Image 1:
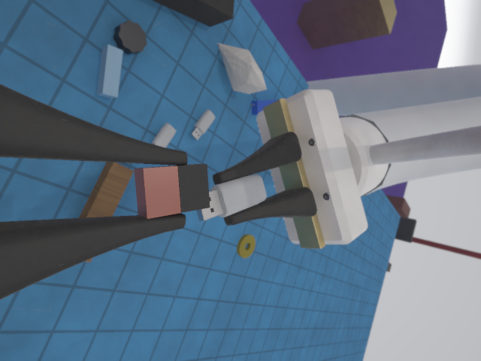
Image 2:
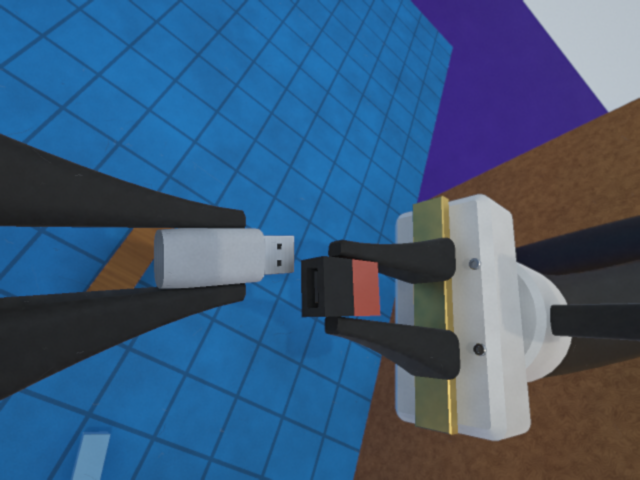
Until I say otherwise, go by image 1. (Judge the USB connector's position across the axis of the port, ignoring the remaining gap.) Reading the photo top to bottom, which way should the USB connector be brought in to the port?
Toward the top
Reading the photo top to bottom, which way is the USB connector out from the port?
Toward the bottom
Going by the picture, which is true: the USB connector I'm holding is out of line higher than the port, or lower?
lower
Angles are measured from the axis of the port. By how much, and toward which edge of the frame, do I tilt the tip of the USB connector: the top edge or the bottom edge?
7° toward the top edge
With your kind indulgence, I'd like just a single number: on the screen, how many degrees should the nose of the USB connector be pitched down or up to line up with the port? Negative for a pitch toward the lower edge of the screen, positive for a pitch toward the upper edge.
+7°
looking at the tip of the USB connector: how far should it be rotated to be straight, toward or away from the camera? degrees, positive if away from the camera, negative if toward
+5°
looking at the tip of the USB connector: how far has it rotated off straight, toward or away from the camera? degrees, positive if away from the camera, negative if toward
-5°
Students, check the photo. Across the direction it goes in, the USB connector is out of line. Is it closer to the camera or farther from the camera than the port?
Farther
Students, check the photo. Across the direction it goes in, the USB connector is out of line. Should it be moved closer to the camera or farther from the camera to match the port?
Closer
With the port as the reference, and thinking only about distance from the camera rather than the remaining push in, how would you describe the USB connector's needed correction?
Closer to the camera
